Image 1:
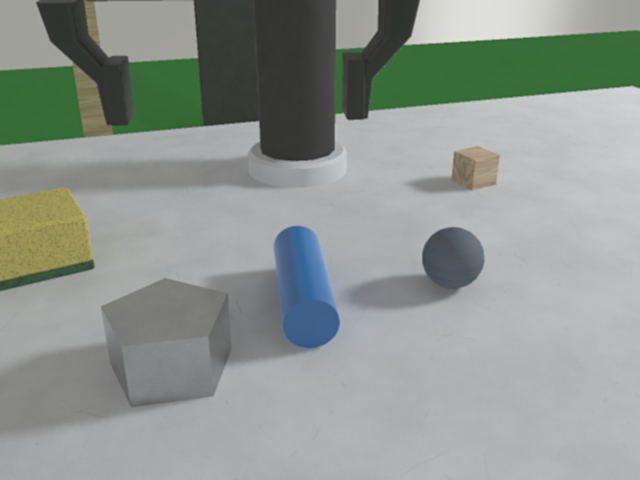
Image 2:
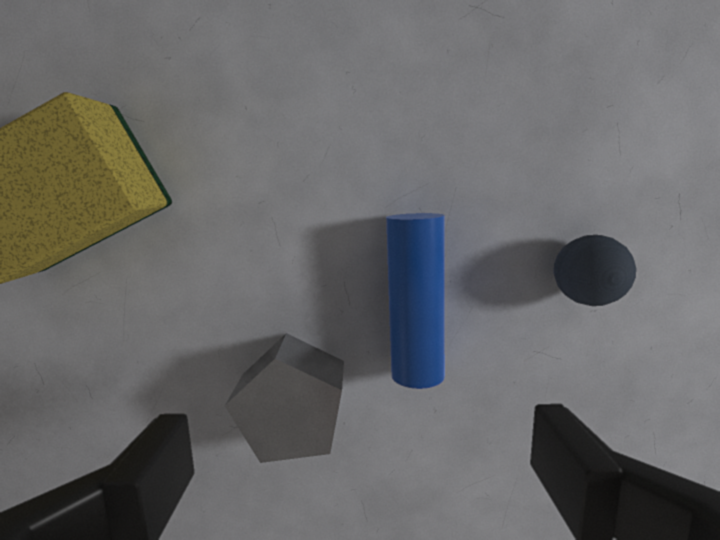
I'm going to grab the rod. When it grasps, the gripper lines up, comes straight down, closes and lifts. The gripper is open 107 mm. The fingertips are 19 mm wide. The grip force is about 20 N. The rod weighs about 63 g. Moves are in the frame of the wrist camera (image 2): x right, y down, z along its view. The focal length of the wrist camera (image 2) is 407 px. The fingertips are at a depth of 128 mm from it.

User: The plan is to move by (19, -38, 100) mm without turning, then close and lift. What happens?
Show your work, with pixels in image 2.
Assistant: Open fingertips: (298, 299) and (489, 294)
Their height above the table: 15 mm
Way in: clear.
The fingers overlap it by 16 mm from their tips.
Width at the pads: 30 mm
Once gripped, the pads press on it head-on.
Weight: about 63 g
Center of mass: (416, 299), 2 mm horizontally from the middle of where it's gripped
The pads can hold that.
Answer: It's held firmly, and lifts cleanly.

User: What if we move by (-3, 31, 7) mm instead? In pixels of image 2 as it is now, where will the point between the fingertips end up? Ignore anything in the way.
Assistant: (352, 522)

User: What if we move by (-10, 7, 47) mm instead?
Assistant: (338, 410)

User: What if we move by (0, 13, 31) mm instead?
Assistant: (361, 439)

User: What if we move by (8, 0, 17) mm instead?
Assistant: (383, 419)
